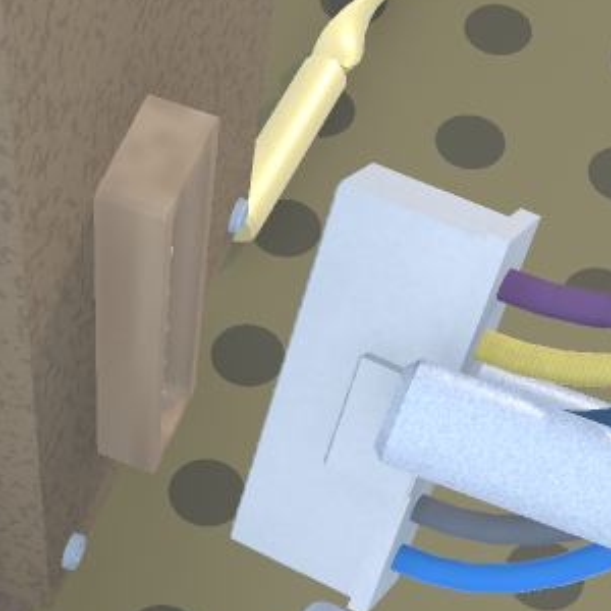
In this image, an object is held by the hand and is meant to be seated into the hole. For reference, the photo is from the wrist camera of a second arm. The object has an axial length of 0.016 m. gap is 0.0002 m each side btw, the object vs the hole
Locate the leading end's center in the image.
[295, 360]
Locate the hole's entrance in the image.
[182, 315]
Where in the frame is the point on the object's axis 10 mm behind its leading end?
[386, 401]
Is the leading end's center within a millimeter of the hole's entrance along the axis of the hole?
No
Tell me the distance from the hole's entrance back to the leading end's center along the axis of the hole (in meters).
0.0116 m
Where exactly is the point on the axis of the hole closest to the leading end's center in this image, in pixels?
[294, 355]
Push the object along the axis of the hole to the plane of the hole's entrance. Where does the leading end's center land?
[186, 322]
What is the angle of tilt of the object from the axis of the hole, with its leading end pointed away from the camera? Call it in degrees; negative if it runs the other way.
+9
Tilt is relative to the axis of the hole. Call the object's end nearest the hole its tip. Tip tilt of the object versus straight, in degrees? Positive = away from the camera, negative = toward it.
+9°
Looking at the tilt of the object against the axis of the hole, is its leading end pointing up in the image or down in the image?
Up
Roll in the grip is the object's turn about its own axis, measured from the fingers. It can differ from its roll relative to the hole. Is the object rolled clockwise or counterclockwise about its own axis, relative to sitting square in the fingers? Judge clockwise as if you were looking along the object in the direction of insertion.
Counterclockwise
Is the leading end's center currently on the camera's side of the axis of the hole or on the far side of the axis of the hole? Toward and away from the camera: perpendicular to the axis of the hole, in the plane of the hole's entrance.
Far side
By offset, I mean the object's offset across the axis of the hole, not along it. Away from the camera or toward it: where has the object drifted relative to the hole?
Away from it
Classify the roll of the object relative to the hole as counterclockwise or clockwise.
Clockwise
